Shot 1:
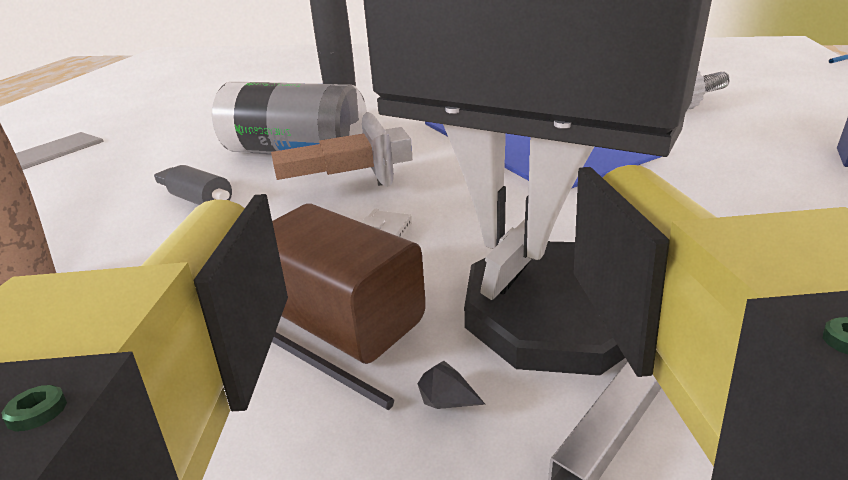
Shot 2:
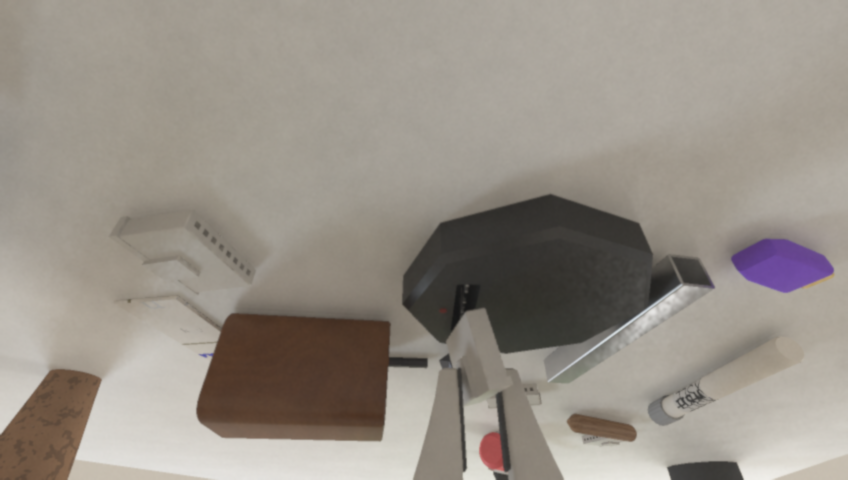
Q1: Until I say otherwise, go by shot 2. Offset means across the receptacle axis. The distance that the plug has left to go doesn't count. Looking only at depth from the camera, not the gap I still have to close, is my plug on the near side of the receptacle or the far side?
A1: It's on the far side.

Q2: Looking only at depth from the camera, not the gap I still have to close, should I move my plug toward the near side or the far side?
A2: Toward the near side.

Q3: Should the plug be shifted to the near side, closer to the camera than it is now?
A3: Yes

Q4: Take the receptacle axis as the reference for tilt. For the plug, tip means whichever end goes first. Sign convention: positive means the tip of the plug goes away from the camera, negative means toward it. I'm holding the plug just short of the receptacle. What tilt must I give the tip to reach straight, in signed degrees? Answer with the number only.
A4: 10

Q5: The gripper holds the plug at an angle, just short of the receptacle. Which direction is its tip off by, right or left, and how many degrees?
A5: Left, 13 degrees
